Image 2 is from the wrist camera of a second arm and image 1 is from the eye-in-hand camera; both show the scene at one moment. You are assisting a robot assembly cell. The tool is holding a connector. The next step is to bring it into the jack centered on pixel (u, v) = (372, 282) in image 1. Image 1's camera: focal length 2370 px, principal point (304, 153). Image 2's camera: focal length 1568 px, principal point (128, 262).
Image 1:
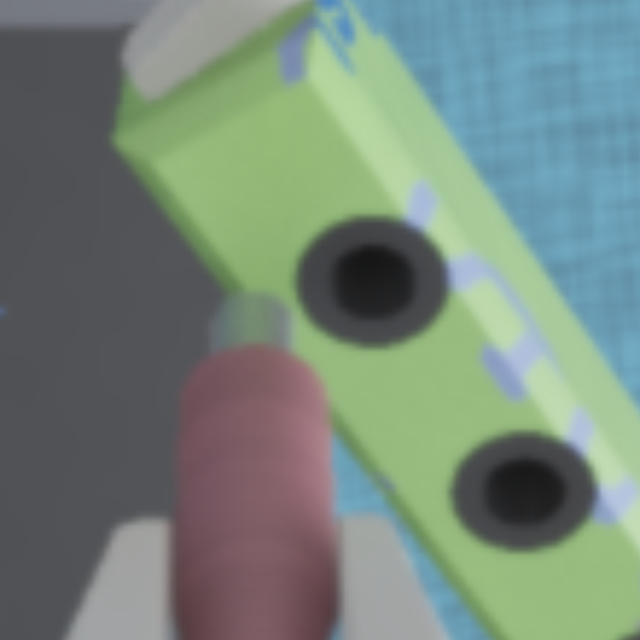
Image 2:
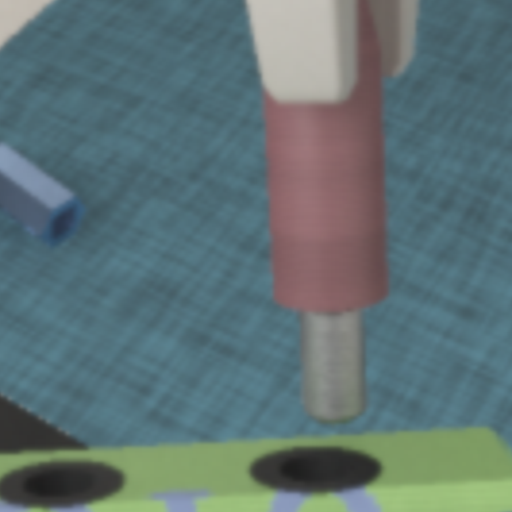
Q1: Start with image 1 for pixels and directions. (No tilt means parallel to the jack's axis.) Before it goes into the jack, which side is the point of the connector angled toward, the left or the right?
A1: It's angled toward the left.

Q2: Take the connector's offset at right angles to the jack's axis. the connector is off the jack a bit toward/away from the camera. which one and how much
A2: away, 2.1 mm

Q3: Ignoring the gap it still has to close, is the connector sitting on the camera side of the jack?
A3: No

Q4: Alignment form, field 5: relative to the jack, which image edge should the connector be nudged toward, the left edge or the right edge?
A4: Right edge

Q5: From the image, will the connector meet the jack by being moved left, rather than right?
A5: No
